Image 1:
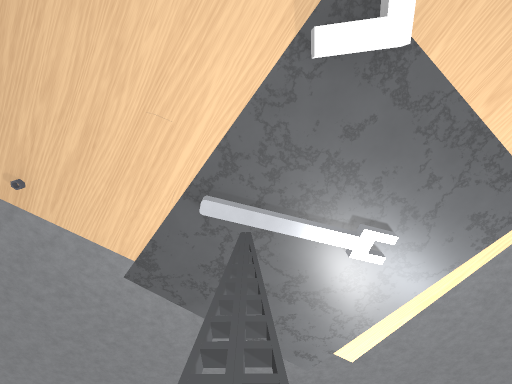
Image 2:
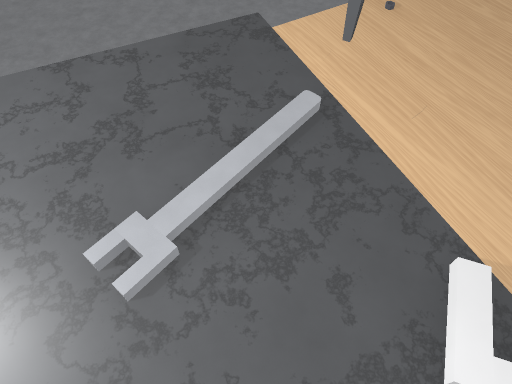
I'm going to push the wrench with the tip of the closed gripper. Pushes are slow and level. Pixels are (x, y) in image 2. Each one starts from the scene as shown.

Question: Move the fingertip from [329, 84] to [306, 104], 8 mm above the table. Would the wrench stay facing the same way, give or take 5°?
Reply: Yes.

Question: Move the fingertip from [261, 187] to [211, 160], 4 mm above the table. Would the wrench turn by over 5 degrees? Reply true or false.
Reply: true

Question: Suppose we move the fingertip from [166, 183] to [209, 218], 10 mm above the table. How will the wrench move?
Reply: It slides, and turns counterclockwise by about 15° (seen from above).

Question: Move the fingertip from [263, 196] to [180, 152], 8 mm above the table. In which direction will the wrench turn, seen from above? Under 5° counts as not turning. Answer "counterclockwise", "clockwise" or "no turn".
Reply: counterclockwise

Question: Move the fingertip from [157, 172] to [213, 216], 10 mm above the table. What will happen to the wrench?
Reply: It slides, and turns counterclockwise by about 15° (seen from above).

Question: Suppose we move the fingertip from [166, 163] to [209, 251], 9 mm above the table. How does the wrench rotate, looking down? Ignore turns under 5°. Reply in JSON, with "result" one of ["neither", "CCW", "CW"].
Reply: {"result": "CCW"}

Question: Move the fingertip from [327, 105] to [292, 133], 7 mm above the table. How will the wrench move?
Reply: It slides along with almost no turn.

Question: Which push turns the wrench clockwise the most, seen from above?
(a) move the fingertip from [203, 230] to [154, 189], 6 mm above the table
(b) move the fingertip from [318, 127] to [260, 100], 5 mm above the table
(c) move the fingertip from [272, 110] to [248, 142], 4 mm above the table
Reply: (a)

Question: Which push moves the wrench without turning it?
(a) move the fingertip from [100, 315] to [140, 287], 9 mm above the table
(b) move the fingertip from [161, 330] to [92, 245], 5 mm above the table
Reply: (a)
